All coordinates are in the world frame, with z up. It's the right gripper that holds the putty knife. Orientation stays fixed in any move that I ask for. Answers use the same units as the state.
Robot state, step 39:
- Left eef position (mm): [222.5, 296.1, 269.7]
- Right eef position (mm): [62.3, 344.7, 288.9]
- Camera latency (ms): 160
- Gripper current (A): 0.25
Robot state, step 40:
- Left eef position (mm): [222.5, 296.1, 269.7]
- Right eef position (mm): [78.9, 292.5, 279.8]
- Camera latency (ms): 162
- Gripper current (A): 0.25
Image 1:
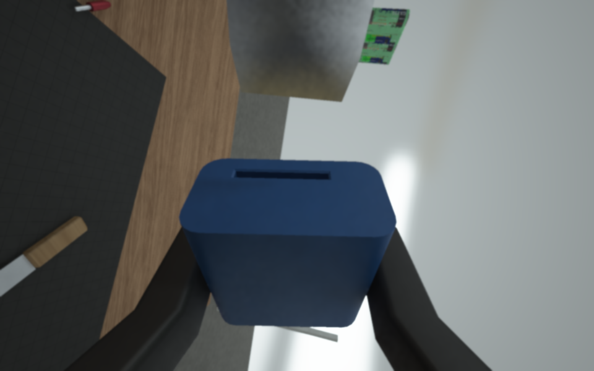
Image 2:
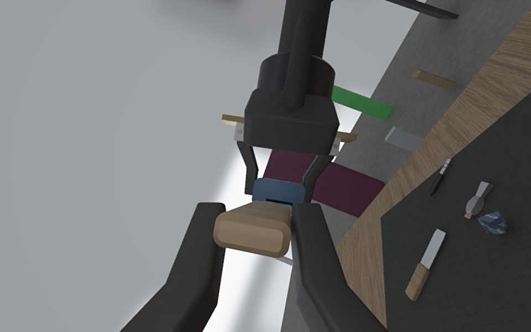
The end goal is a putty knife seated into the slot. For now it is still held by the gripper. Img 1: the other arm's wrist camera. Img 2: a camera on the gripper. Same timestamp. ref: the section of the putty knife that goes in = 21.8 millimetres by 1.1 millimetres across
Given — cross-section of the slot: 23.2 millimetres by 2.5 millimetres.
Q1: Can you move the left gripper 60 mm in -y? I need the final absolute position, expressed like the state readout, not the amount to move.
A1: [222.5, 236.1, 269.7]
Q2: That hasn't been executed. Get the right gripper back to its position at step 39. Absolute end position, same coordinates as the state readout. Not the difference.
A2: [62.3, 344.7, 288.9]
